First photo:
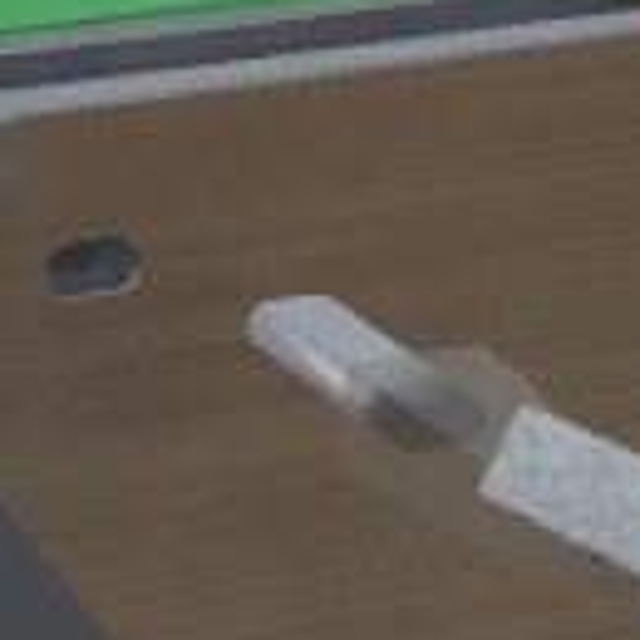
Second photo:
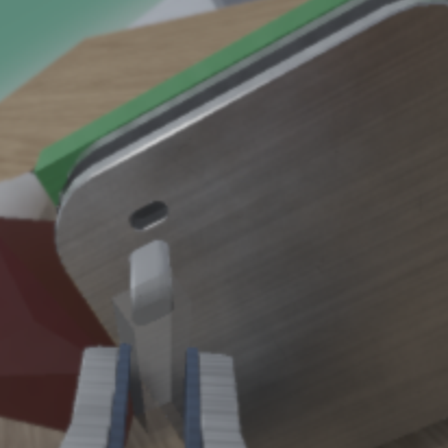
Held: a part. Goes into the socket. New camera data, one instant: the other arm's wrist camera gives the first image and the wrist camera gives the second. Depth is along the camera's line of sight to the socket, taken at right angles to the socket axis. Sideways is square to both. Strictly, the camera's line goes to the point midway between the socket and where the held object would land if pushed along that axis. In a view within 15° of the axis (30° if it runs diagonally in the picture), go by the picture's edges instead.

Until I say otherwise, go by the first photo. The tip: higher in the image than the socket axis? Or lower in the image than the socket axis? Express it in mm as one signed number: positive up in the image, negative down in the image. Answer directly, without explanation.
3.1
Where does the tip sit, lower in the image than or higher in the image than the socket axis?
Higher
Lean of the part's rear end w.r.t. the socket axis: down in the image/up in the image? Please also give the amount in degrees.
5 degrees down
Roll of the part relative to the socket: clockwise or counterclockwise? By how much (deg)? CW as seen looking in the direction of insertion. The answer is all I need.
1 degree clockwise
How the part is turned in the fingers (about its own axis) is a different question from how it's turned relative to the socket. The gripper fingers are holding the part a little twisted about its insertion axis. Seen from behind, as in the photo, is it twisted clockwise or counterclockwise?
Counterclockwise
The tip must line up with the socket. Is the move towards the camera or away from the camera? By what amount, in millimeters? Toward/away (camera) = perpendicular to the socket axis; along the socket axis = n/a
0.2 mm towards
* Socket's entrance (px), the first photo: (94, 267)
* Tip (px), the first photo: (290, 318)
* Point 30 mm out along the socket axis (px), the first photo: (346, 404)
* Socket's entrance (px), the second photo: (148, 215)
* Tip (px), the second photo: (148, 252)
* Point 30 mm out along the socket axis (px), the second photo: (146, 296)
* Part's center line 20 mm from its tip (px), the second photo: (153, 327)
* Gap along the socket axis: 21.1 mm
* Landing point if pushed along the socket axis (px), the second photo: (150, 199)
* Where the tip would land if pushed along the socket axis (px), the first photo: (116, 227)
